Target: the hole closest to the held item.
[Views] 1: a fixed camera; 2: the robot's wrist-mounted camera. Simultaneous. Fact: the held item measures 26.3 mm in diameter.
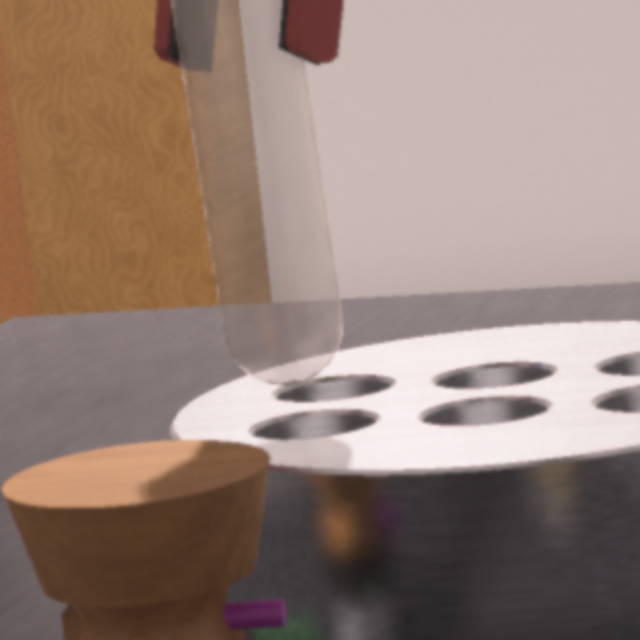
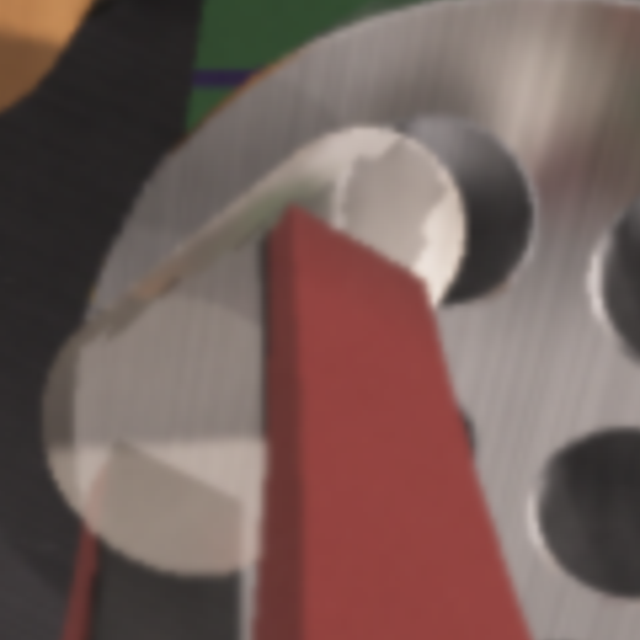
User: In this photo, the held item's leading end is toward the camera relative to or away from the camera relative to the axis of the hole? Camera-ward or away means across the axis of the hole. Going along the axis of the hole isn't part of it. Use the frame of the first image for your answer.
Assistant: Toward
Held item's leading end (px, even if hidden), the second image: (382, 207)
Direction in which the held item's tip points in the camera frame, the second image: [0.29, -0.33, 0.90]
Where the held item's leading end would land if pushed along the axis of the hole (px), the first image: (297, 430)
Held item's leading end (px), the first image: (291, 383)
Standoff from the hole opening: 11 mm
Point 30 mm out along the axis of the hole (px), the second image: (387, 280)
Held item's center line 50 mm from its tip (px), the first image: (257, 157)
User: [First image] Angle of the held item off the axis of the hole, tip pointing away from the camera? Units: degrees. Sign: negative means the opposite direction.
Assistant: -1
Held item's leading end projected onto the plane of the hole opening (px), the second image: (399, 187)
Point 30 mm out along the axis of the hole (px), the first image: (299, 291)
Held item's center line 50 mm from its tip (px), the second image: (291, 311)
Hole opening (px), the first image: (314, 423)
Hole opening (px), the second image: (434, 216)
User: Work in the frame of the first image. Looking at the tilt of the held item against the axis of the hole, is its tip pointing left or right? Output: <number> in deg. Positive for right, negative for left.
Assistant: 2
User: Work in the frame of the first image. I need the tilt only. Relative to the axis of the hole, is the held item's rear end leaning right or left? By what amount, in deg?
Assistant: Left, 2°
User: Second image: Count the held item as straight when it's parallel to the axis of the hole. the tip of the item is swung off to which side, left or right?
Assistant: left
